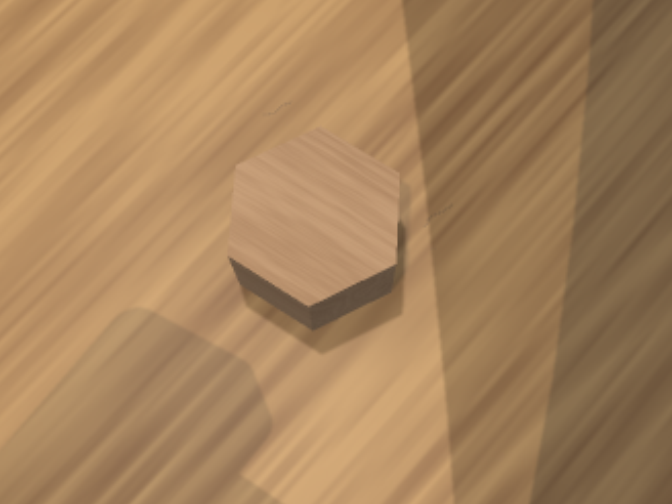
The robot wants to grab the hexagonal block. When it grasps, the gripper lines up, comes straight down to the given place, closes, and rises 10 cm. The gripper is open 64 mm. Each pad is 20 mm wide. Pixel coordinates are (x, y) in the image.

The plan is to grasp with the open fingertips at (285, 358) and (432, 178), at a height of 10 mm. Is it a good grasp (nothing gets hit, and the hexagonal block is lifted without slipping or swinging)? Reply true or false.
true
